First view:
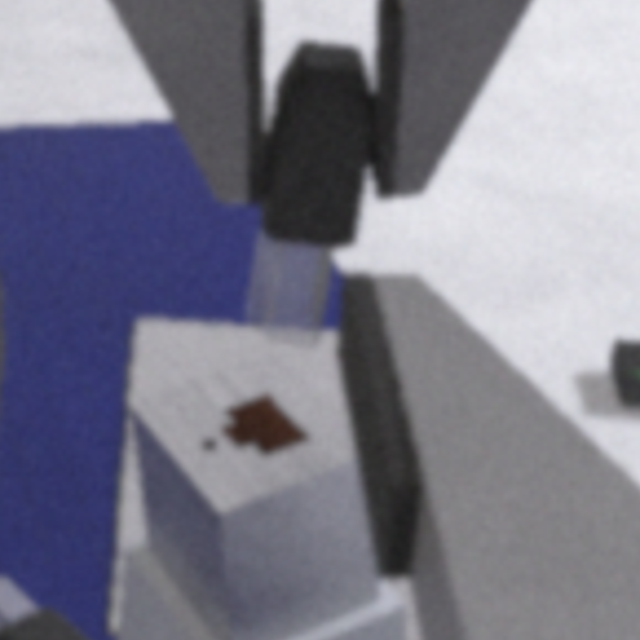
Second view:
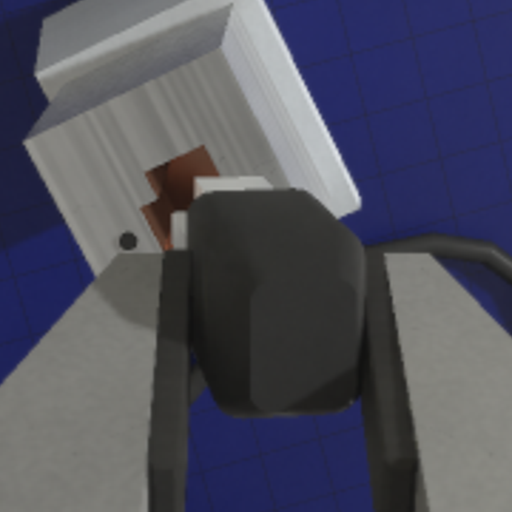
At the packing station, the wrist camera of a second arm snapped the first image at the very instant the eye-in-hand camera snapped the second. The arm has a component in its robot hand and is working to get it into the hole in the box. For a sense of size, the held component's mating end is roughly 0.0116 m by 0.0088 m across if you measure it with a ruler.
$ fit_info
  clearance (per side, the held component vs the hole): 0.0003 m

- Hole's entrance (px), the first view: x=266, y=424
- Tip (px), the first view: x=289, y=325
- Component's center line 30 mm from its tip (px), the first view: x=323, y=113
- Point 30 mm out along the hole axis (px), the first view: x=252, y=236
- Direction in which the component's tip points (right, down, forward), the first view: [-0.10, 0.91, 0.39]
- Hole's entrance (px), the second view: x=199, y=208
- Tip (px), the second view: x=228, y=235
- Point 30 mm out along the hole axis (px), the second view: x=175, y=309
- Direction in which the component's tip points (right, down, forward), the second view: [-0.15, -0.16, 0.98]
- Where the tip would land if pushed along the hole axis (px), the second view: x=235, y=191
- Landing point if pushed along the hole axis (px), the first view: x=293, y=414
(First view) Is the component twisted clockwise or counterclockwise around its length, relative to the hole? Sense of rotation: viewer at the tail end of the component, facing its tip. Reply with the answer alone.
Clockwise
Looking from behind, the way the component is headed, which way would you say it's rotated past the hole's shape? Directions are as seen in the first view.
Clockwise.
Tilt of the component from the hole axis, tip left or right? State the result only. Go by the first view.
Left
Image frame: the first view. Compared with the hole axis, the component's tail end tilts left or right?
Right
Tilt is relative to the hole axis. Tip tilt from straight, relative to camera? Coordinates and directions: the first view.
6° toward the camera.
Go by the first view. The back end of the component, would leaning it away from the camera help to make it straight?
No
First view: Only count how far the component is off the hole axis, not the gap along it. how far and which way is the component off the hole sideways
4 mm right
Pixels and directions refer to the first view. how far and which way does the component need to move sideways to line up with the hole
4 mm left
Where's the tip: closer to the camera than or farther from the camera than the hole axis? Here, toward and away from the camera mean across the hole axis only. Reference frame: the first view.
Farther
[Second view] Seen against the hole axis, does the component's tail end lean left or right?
Right
